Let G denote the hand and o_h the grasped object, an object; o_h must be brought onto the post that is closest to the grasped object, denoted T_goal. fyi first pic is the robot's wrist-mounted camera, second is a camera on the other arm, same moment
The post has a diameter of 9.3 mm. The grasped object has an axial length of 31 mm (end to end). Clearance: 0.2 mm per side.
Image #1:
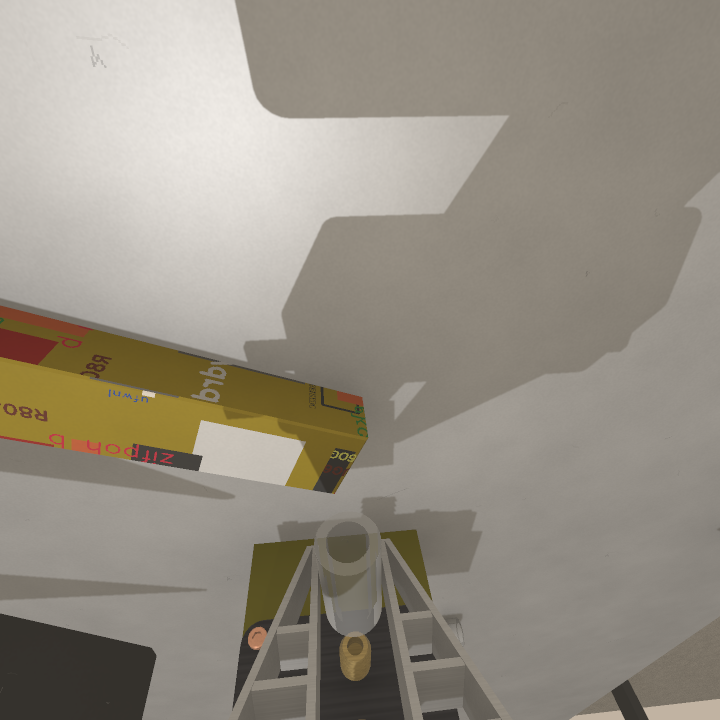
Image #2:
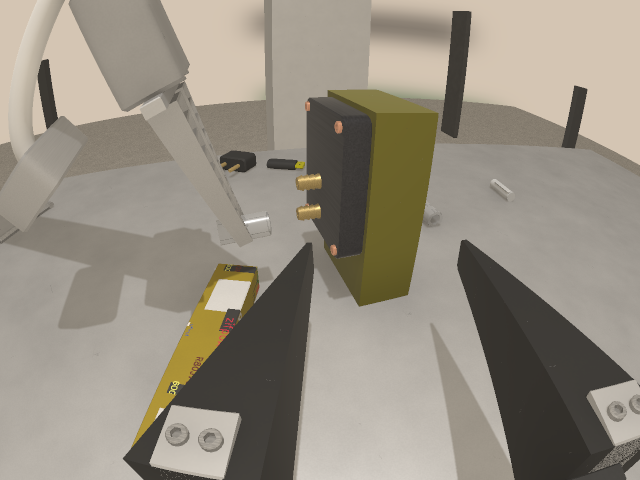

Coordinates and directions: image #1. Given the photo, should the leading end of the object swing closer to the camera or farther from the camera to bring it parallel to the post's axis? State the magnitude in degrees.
Farther, 2°

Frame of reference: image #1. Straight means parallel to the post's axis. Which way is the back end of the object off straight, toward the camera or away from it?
Away from the camera, by 2°.

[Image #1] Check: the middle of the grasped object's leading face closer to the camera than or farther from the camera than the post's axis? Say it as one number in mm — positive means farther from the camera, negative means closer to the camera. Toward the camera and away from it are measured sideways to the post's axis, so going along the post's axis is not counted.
4

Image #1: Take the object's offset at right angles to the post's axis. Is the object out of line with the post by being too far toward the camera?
No

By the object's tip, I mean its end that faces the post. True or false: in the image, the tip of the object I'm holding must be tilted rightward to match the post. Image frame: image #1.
False

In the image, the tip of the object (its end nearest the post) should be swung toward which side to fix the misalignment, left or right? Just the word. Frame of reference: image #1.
left
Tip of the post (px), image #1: (355, 645)
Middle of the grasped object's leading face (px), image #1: (353, 605)
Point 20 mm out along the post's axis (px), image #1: (354, 617)
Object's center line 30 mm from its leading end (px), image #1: (347, 543)
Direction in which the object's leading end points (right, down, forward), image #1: [0.04, 0.82, 0.57]
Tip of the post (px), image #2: (297, 213)
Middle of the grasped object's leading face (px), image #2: (268, 223)
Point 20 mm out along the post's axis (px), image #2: (265, 218)
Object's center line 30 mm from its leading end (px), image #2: (219, 232)
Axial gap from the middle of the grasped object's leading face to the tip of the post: 18 mm
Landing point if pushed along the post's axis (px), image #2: (297, 219)
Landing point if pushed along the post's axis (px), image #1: (354, 631)

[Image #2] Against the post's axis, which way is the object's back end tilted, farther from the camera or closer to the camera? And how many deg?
Closer, 1°
